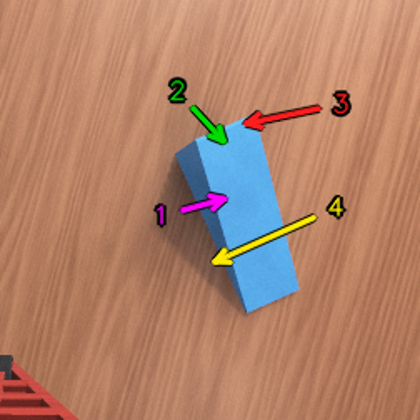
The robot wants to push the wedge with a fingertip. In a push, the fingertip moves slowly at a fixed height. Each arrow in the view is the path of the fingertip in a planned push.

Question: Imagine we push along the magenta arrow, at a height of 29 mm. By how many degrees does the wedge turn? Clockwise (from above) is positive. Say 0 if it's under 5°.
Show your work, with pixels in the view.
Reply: The push goes from (182, 210) to (224, 198).
In the view, it goes mostly right.
The center of mass is at (234, 195). Projected to the push's height, it's at (241, 193).
The push's line passes through the center of mass.
Pushing right, through the center of mass, slides it with almost no turn.
Answer: 0
